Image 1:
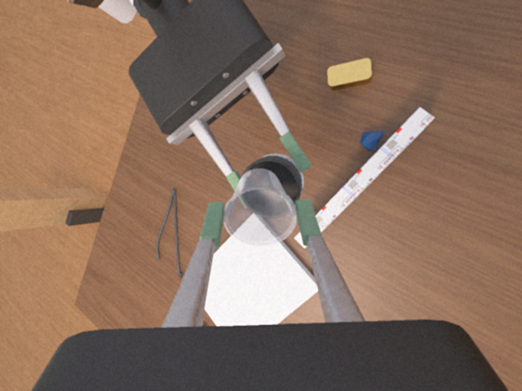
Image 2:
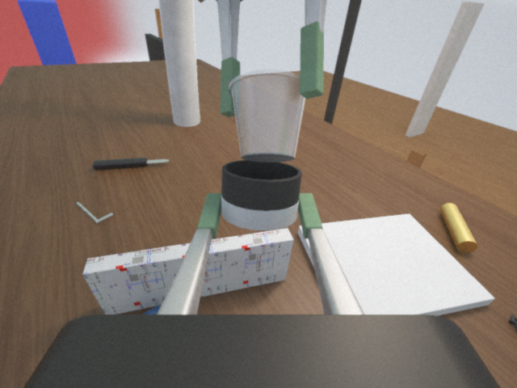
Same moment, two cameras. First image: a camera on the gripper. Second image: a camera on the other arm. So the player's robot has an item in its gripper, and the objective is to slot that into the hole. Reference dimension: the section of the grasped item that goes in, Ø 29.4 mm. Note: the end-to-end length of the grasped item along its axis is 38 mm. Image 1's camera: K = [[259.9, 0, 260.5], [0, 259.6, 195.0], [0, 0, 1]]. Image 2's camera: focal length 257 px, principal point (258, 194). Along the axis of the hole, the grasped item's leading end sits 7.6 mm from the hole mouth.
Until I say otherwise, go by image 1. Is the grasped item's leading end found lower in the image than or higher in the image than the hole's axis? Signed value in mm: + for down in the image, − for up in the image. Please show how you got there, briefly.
Leading end at (259, 186), hole at (269, 189)
Gap along the axis ≈ 7.6 mm
Pushed straight in, it lands at (261, 184)
Its miss has a component of 4.4 px up in the image
Scale that way ≈ 1.3 px/mm
Offset = 4.4 / 1.3 = 3.4 mm
Answer: -3.4
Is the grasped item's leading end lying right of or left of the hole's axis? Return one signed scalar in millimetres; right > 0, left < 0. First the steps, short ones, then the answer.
Leading end at (259, 186), hole at (269, 189)
Gap along the axis ≈ 7.6 mm
Pushed straight in, it lands at (261, 184)
Its miss has a component of 7.4 px left
Scale that way ≈ 1.31 px/mm
Offset = 7.4 / 1.31 = 5.6 mm
Answer: -5.6
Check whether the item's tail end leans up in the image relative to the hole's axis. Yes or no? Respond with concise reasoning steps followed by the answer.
Leading end at (259, 186)
30 mm back along its center line: (260, 211)
If it were straight, that would be at (247, 198)
The difference has a component of 12.8 px down in the image
At about 1.54 px/mm, that's 12.8 / 1.54 = 8.3 mm
Its tail end leans asin(8.3 / 30) = 16° that way, so its leading end points up in the image
Answer: no
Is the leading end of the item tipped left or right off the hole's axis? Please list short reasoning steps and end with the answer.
Leading end at (259, 186)
30 mm back along its center line: (260, 211)
If it were straight, that would be at (247, 198)
The difference has a component of 11.7 px right
At about 1.57 px/mm, that's 11.7 / 1.57 = 7.5 mm
Its tail end leans asin(7.5 / 30) = 14° that way, so its leading end points left
Answer: left
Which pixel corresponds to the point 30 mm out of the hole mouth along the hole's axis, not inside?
(259, 200)
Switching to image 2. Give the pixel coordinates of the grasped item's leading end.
(267, 158)
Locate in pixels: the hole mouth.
(262, 168)
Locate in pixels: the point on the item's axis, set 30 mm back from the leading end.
(268, 104)
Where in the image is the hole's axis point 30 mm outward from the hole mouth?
(265, 114)
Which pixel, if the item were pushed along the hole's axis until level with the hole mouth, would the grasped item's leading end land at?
(266, 171)
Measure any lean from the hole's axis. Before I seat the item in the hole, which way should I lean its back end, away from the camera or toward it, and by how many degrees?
Toward the camera, by 22 degrees.
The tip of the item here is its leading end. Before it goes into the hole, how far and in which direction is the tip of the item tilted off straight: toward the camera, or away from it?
22° toward the camera
